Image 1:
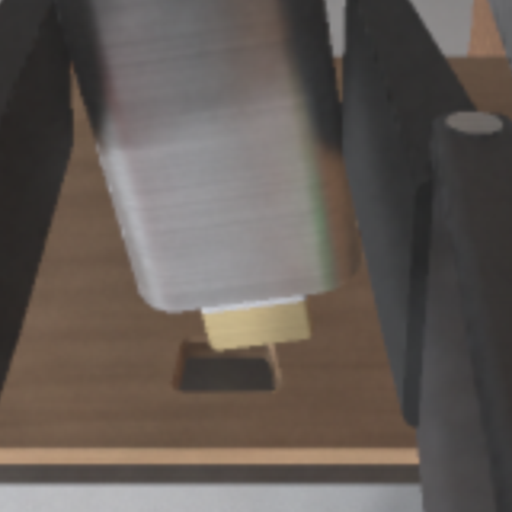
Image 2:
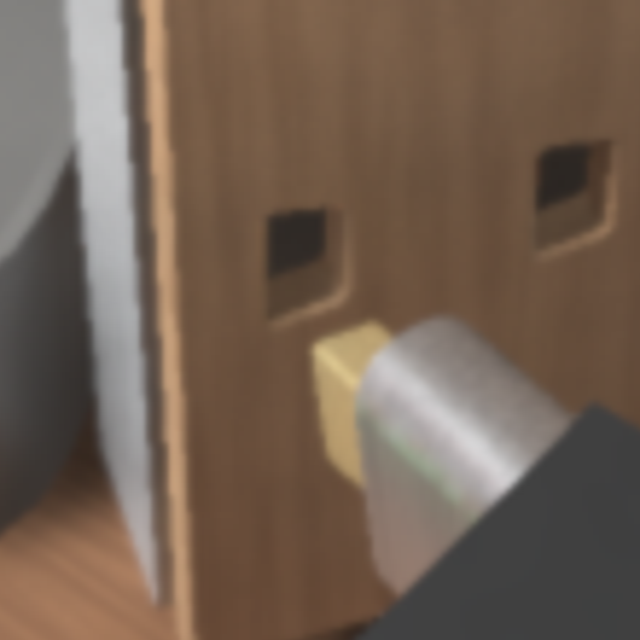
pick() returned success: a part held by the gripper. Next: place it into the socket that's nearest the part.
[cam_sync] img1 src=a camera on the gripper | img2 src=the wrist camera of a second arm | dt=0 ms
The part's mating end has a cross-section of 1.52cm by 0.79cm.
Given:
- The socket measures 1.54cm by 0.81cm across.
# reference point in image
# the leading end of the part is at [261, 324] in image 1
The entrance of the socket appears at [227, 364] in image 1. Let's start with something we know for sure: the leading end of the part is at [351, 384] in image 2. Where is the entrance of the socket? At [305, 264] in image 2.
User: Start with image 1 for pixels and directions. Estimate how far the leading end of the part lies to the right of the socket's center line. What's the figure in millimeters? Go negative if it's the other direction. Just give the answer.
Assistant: 5

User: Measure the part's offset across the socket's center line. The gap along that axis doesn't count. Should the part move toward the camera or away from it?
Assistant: toward

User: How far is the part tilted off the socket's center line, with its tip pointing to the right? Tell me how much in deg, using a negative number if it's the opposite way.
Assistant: 10

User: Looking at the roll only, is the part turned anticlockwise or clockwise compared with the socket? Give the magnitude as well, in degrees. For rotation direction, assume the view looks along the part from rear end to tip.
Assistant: 3° anticlockwise

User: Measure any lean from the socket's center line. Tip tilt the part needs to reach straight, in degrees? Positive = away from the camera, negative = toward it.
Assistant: +15°

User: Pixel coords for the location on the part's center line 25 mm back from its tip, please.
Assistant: [234, 201]

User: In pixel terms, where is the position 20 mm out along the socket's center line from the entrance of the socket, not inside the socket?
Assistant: [227, 304]

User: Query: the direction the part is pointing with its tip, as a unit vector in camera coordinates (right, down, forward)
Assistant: [0.16, 0.79, 0.59]

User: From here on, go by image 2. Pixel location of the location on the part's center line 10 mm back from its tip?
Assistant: [410, 439]

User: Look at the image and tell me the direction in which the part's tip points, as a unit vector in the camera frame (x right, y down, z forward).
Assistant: [-0.60, -0.41, 0.68]

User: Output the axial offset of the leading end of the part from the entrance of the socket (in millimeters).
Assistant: 12

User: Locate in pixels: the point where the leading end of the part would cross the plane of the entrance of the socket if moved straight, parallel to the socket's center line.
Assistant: [313, 297]

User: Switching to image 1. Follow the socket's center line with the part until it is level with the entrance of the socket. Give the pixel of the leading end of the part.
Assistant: [260, 359]

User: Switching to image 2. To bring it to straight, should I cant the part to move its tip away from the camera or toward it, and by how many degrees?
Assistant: Tip toward the camera, 5°

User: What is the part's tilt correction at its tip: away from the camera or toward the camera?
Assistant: The tip needs 5° toward the camera.
